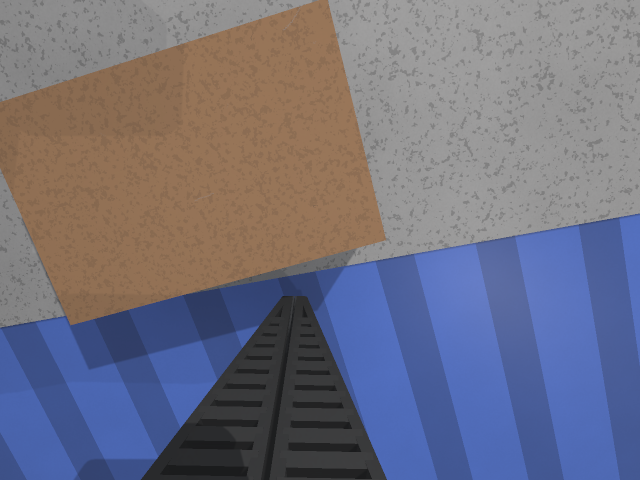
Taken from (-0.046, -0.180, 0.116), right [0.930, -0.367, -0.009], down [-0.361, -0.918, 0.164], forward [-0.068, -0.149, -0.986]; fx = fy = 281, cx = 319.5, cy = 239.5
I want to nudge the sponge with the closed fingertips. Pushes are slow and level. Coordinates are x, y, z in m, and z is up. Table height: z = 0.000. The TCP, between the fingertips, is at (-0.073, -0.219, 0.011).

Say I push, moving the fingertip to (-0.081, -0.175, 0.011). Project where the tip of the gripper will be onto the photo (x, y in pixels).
(233, 215)

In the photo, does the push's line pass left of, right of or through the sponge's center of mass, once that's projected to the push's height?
Through it

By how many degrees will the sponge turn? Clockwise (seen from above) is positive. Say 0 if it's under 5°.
0

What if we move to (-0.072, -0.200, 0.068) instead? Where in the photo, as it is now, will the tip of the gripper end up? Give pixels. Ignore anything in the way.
(229, 345)

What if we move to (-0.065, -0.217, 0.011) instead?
(312, 299)
